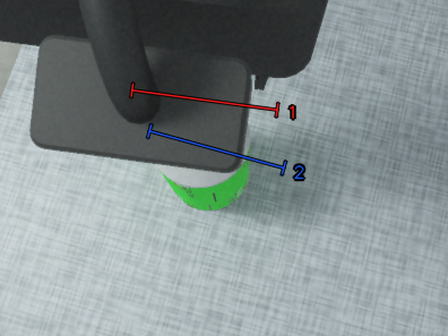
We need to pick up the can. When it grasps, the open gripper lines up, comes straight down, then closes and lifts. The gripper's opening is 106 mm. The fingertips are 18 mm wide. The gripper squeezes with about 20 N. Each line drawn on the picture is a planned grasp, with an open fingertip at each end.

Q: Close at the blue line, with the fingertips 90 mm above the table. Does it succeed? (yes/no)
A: yes
